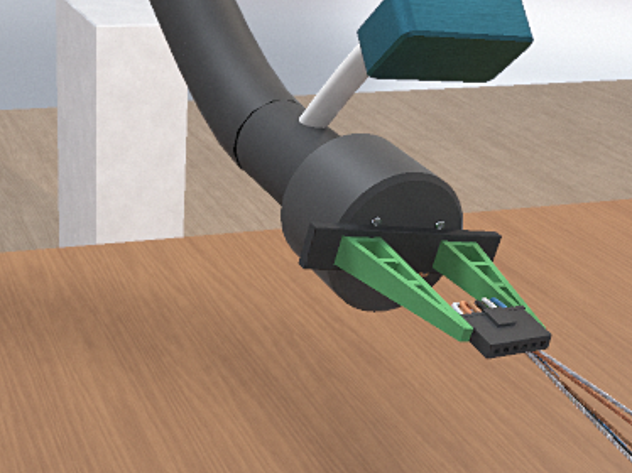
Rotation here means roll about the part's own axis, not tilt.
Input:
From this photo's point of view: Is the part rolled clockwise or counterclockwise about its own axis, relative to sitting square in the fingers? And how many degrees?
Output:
Counterclockwise, 10°
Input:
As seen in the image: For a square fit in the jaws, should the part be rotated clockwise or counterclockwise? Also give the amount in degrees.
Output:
Clockwise, 10°
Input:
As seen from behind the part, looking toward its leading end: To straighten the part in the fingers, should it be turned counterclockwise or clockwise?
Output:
Counterclockwise
